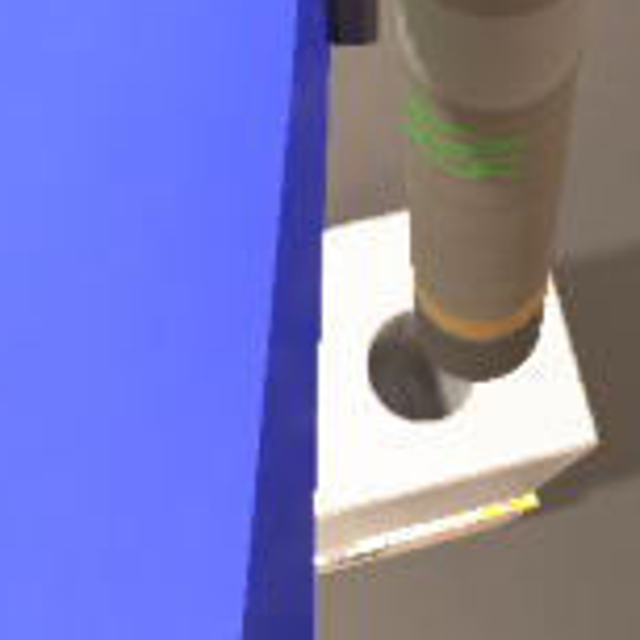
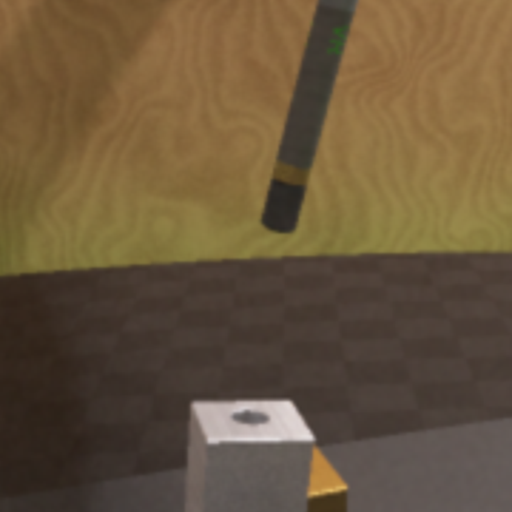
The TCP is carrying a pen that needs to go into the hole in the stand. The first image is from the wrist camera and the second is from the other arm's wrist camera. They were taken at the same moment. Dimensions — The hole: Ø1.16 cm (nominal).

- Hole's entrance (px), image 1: x=423, y=364
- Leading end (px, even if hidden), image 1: x=478, y=319
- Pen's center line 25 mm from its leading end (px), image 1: x=482, y=230
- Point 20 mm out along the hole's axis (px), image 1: x=449, y=328
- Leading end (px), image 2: x=277, y=228
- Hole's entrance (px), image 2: x=250, y=416
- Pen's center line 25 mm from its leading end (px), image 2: x=298, y=145
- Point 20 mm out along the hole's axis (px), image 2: x=255, y=353
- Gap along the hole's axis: 56.3 mm
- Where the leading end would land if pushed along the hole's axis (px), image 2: x=259, y=409
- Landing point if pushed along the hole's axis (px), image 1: x=397, y=423
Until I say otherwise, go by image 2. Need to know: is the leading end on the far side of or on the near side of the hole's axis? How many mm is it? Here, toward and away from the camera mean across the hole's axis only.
5.9 mm to the far side
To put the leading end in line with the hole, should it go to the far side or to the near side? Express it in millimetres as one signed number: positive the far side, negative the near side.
-5.9
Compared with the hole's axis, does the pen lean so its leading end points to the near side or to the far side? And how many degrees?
4° to the far side
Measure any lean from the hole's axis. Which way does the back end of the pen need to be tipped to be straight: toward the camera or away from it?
The back end needs to be tipped away from the camera.
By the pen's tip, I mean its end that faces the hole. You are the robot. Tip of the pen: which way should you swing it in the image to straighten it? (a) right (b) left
a
